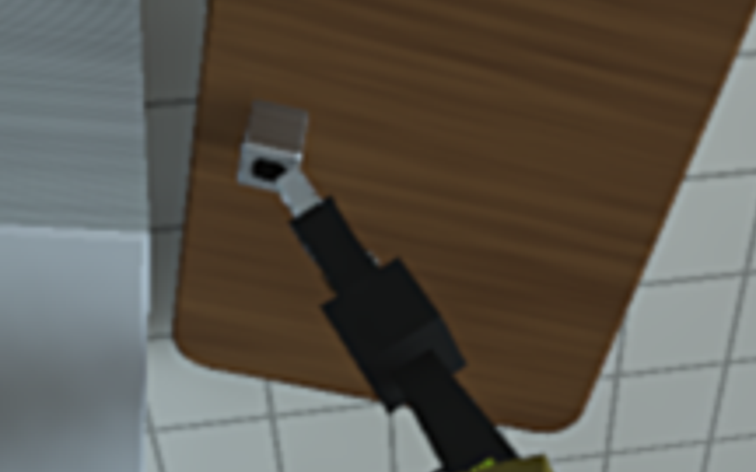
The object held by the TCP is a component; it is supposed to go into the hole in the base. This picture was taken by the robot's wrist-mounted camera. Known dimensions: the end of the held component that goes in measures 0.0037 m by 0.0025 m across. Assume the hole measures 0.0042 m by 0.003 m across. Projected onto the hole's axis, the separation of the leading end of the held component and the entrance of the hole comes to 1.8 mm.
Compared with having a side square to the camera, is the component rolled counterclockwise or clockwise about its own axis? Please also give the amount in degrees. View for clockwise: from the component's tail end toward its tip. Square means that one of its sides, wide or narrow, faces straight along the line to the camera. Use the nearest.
Unclear from this view: probably between 12° clockwise and 21° counterclockwise. I'd look again from closer, or from another side.
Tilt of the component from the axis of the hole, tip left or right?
left
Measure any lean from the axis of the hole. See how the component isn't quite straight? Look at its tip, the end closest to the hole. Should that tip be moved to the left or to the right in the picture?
Right
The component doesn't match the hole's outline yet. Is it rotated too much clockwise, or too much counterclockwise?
It's rotated too much counterclockwise.
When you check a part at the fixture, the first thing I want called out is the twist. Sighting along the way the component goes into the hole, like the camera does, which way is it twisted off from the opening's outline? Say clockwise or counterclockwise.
counterclockwise
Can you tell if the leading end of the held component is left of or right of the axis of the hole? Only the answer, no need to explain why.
right
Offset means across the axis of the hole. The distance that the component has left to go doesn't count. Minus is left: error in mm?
2.8 mm
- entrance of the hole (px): (268, 170)
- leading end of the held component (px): (289, 180)
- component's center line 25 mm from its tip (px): (366, 295)
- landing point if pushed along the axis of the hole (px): (290, 173)
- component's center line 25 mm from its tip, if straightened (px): (266, 303)
